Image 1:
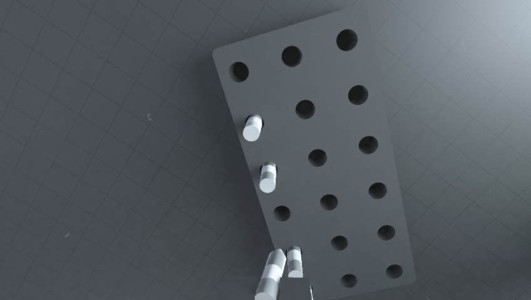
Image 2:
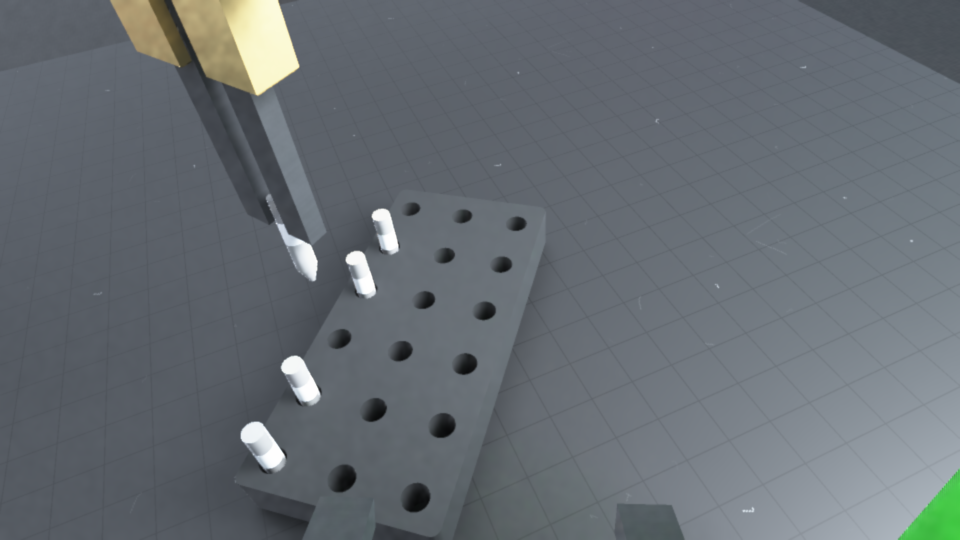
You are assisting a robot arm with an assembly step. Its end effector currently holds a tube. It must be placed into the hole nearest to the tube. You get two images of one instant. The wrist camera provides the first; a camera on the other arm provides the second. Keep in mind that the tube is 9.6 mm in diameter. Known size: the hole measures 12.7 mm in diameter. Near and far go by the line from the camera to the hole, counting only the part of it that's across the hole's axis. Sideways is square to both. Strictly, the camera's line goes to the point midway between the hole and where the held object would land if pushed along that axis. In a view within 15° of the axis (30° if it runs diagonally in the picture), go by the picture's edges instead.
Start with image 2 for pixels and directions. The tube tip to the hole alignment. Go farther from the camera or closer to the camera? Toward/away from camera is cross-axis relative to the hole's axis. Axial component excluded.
closer
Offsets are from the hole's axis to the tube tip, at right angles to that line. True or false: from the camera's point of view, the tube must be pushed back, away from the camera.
False
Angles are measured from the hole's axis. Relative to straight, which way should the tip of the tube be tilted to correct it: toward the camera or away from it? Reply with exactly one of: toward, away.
away
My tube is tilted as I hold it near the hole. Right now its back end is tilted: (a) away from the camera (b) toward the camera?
a
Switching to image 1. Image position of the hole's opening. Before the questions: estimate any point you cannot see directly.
(281, 213)
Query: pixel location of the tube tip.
(279, 250)
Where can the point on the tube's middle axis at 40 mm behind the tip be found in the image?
(266, 293)
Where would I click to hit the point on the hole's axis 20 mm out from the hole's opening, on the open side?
(282, 228)
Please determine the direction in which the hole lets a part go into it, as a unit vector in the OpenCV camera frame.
[0.04, -0.30, 0.95]
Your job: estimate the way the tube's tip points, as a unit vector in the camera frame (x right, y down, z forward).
[0.19, -0.21, 0.96]
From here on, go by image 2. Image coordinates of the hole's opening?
(339, 338)
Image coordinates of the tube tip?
(312, 279)
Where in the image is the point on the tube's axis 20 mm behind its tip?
(298, 245)
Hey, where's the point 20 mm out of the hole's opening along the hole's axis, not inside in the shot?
(329, 314)
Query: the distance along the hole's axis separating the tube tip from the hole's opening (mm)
45 mm
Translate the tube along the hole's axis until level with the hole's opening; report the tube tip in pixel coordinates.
(337, 337)
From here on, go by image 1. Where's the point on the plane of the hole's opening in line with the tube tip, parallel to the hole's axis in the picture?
(279, 213)
